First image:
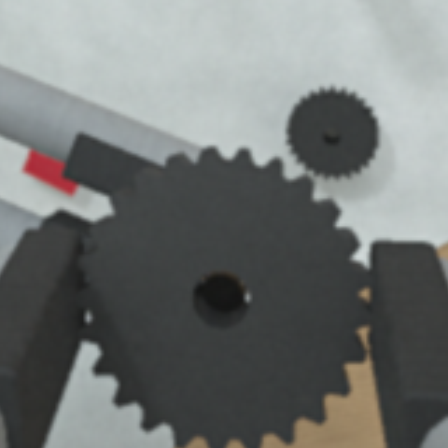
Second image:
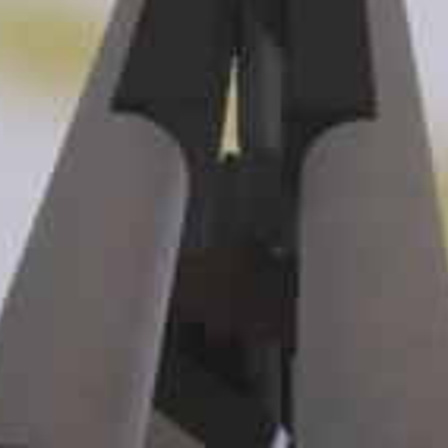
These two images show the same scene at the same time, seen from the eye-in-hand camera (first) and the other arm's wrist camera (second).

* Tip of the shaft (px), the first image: (221, 298)
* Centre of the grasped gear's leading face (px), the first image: (225, 284)
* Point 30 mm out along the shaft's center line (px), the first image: (206, 345)
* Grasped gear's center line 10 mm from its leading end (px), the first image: (221, 297)
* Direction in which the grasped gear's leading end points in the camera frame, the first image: [0.15, 0.13, 0.98]
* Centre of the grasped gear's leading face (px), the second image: (284, 235)
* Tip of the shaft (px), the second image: (267, 226)
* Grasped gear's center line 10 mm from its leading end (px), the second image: (285, 302)
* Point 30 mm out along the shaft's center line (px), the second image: (272, 421)
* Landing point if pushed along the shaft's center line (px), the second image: (284, 228)
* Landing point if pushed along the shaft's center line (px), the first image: (225, 283)

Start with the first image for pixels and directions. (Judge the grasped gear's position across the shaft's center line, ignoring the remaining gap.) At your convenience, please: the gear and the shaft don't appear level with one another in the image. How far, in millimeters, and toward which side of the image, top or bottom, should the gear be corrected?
Toward the bottom, 2.1 mm

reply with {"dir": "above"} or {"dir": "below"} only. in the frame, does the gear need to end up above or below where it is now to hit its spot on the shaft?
{"dir": "below"}
